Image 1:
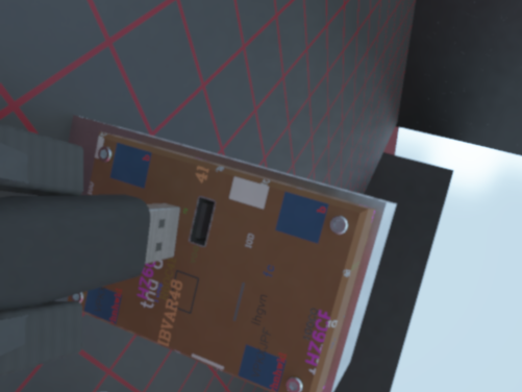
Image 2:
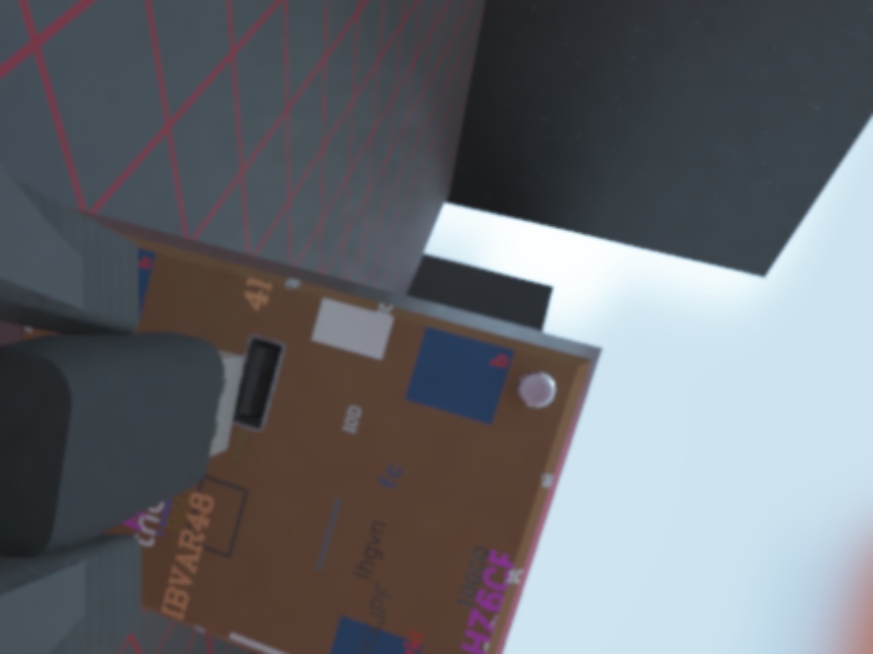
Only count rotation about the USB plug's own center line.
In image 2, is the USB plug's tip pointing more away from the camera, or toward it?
Away
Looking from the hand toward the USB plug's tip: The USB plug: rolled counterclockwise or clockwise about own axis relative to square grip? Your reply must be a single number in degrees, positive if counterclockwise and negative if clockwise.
-15.2
